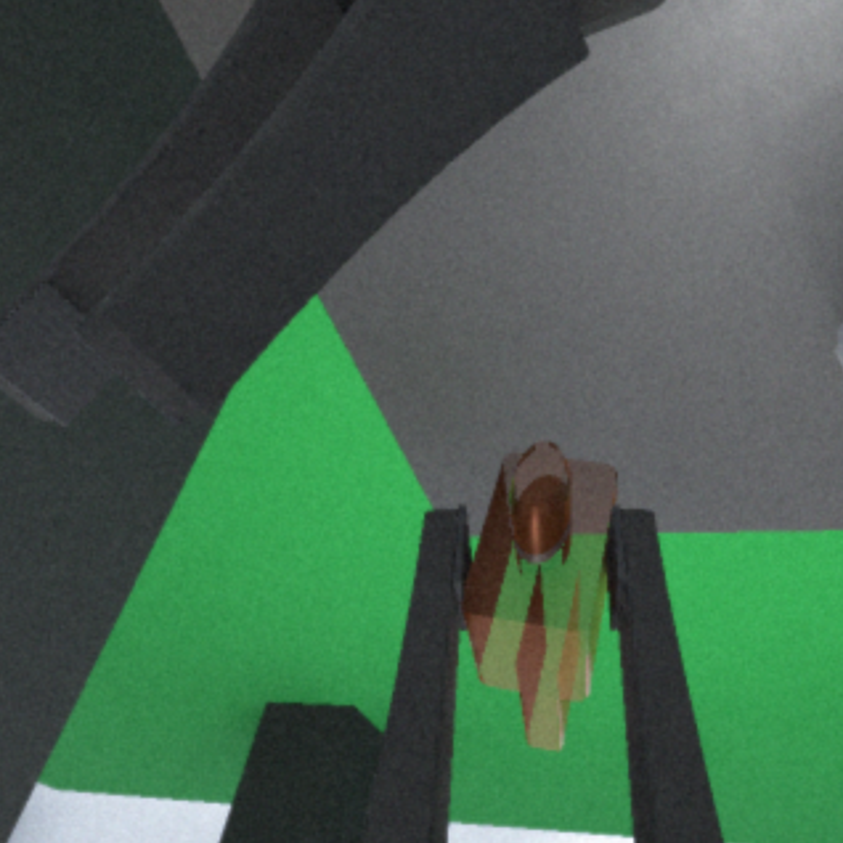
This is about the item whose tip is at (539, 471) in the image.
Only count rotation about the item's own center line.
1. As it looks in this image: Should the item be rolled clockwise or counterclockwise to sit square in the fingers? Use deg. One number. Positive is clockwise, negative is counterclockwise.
-12
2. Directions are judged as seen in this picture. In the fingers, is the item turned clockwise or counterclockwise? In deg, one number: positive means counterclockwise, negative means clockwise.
-12
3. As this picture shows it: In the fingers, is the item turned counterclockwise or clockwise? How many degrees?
Clockwise, 12°
